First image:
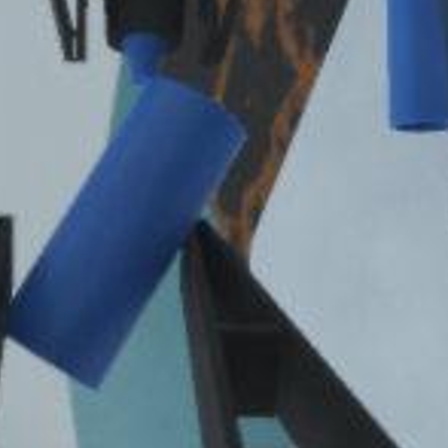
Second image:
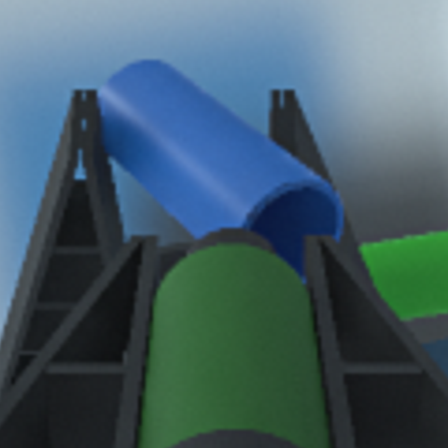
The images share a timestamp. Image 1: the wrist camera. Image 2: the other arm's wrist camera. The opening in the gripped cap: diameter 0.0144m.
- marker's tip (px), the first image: (144, 81)
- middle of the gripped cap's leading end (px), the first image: (197, 107)
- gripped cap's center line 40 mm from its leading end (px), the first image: (52, 347)
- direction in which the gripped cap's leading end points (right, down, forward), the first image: [0.52, -0.84, 0.18]
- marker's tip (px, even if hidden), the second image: (231, 247)
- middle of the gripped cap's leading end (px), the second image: (291, 238)
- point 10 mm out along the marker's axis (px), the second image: (231, 212)
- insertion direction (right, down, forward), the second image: [0.00, 0.38, -0.93]
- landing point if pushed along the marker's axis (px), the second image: (293, 253)
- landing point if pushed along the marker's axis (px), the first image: (196, 80)

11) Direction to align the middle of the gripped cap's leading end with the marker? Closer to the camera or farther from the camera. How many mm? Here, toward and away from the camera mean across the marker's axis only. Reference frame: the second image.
closer, 1.5 mm

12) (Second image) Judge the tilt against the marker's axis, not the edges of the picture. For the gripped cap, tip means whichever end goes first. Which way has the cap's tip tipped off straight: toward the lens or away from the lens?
Away from the lens, by 9°.

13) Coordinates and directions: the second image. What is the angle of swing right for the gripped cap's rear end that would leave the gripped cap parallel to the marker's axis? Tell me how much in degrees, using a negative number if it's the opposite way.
30

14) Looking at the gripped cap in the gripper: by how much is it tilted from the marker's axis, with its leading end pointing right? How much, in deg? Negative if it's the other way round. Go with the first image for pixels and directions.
31

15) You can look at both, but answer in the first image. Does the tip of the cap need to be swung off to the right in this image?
No.

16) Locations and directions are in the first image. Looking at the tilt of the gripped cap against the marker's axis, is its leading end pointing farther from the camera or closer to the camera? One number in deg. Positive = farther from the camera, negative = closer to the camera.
-4

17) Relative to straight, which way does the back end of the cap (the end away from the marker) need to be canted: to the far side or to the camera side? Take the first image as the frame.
Camera side

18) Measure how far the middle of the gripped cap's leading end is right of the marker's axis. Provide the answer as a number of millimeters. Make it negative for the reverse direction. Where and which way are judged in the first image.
7.7

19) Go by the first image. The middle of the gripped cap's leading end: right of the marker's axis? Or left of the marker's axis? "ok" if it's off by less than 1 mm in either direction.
right
